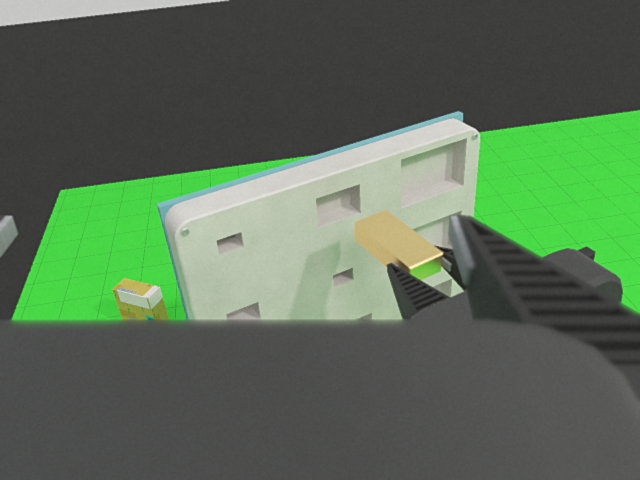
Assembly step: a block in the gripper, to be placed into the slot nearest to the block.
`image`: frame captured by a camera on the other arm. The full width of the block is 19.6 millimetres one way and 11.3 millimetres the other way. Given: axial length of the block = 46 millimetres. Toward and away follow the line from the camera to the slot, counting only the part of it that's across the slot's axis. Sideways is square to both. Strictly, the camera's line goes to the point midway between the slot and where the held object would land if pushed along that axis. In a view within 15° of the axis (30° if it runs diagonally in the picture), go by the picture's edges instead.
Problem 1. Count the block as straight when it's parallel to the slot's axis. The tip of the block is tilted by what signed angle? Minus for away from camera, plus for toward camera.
+3.2°
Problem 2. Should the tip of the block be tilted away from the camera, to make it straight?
Yes
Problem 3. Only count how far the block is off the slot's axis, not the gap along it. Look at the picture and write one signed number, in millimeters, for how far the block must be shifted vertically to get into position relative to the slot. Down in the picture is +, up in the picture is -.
+3.4 mm
